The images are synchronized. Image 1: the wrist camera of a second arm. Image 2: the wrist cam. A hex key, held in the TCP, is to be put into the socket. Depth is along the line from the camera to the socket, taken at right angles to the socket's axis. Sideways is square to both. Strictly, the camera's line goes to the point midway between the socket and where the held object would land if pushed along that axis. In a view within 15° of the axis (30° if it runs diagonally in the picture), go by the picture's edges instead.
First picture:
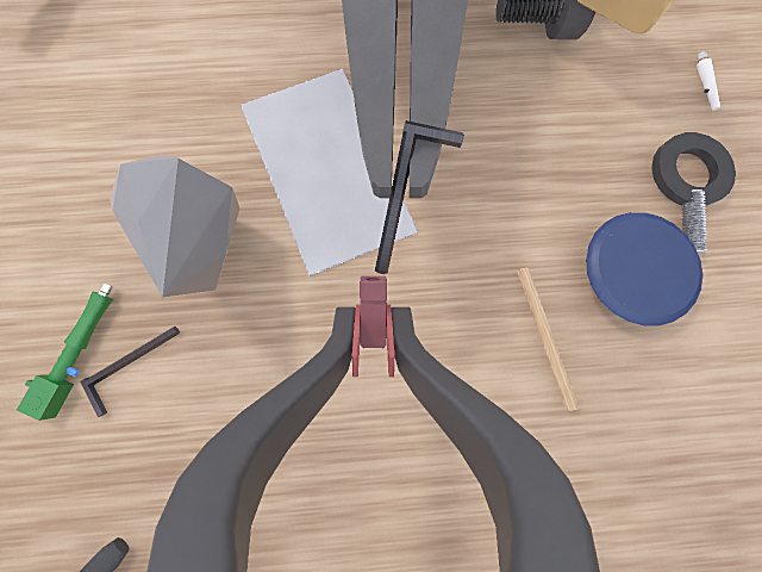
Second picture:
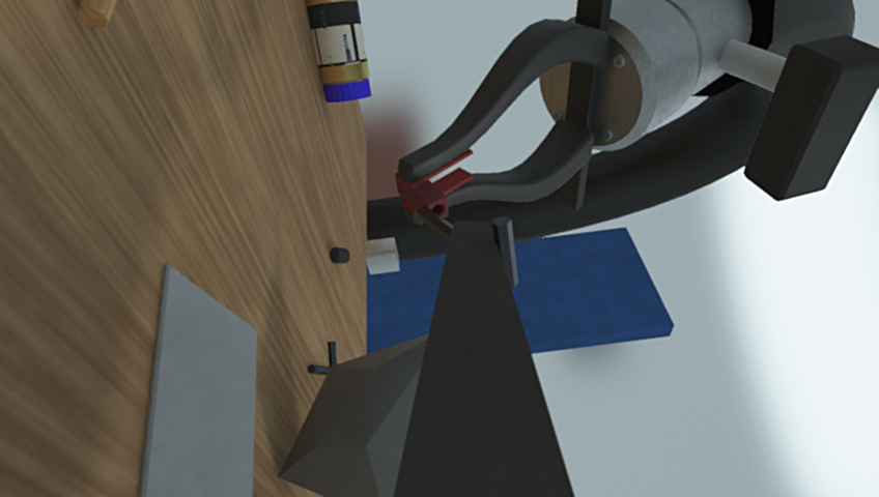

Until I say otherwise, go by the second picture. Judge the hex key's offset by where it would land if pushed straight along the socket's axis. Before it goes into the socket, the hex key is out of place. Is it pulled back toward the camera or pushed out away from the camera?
Pulled back

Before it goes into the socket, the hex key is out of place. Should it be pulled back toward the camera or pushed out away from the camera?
Pushed out

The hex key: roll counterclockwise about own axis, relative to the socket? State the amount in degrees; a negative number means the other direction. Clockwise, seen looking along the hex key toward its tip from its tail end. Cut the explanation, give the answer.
0.2

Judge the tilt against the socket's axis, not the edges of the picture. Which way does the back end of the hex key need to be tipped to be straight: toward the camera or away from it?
The back end needs to be tipped away from the camera.

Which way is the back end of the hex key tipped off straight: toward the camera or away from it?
The back end is tipped toward the camera.

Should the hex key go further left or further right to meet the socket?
right

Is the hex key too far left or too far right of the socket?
left
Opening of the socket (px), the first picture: (373, 278)
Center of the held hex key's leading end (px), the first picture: (381, 272)
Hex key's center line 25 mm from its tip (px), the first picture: (396, 200)
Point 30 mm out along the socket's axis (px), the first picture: (373, 186)
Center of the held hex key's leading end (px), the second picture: (422, 212)
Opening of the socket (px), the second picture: (438, 210)
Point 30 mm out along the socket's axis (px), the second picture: (489, 261)
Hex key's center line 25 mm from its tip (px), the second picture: (462, 241)
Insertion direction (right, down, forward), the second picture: [-0.51, -0.55, 0.66]
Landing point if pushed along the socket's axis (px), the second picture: (421, 211)
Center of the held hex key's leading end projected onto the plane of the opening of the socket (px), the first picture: (381, 274)

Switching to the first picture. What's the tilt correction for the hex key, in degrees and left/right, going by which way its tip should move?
11.3° right

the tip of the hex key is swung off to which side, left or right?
left
